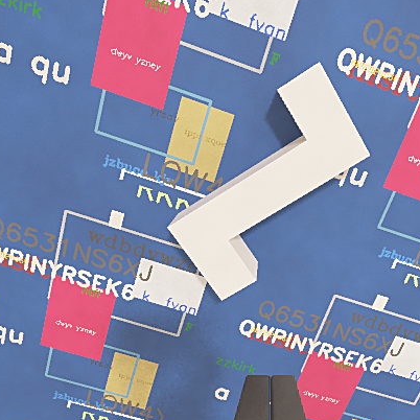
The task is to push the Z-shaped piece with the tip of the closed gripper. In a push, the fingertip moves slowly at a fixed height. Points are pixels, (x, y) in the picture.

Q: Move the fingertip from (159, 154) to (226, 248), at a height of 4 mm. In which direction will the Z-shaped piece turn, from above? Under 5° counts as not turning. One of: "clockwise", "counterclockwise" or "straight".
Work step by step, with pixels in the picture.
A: In the picture, it goes mostly down.
The center of mass is at (266, 186).
The push's line passes left of the center of mass.
Pushing down, left of the center of mass, turns it counterclockwise.
Answer: counterclockwise
